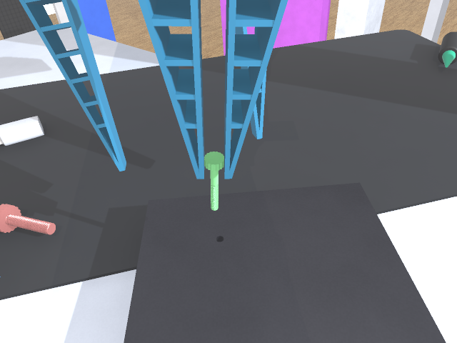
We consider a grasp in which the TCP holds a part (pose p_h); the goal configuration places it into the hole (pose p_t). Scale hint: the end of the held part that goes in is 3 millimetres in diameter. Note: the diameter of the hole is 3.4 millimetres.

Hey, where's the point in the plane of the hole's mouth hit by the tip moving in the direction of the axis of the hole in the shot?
(218,241)

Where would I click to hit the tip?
(214,207)

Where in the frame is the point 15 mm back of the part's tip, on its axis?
(214,180)

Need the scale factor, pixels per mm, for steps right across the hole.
2.3

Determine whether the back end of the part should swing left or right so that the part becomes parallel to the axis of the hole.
left

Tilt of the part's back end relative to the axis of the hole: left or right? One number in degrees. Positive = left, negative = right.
-4

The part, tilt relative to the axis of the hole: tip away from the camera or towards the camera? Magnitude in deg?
5° away

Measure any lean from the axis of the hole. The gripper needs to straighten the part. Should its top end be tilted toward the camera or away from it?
away

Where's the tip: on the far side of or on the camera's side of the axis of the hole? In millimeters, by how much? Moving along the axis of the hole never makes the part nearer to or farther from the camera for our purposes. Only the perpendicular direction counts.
1 mm to the camera's side

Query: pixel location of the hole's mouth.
(219,238)

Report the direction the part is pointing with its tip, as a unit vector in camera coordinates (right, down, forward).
[-0.02, 0.74, 0.67]

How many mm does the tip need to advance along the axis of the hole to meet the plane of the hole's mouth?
20 mm
